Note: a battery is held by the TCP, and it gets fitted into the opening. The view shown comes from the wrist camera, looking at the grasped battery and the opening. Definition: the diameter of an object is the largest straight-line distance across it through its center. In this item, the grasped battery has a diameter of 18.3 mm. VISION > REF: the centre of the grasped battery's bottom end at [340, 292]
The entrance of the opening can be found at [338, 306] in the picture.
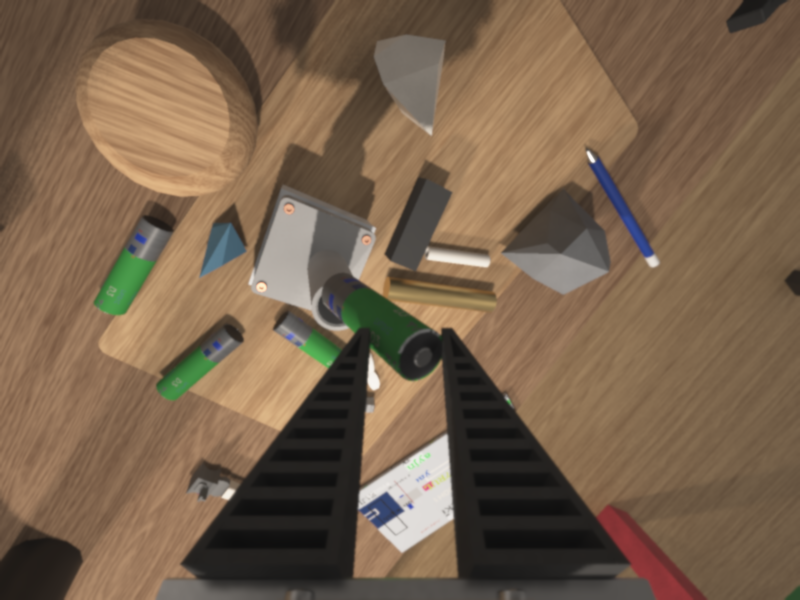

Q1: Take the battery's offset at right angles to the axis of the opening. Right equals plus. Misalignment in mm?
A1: 2.8 mm
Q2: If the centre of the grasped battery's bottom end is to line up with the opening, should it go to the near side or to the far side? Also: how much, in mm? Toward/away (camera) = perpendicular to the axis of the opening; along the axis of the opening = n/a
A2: Far side, 7.5 mm
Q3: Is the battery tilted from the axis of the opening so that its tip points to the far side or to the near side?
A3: Near side
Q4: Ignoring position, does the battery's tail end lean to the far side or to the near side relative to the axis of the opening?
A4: Far side
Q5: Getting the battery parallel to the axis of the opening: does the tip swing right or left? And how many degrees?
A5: Right, 16°
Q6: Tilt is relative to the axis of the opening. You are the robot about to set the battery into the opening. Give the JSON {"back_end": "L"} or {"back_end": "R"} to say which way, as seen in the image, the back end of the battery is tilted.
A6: {"back_end": "R"}
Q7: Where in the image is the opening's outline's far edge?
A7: [344, 324]
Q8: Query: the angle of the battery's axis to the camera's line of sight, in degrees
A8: 30°
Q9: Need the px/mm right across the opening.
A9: 2.2
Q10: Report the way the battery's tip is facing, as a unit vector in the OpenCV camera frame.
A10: [-0.53, -0.34, 0.78]
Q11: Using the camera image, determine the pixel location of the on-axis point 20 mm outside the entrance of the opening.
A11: [343, 324]
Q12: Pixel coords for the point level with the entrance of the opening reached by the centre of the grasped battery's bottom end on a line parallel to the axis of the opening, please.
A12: [340, 290]
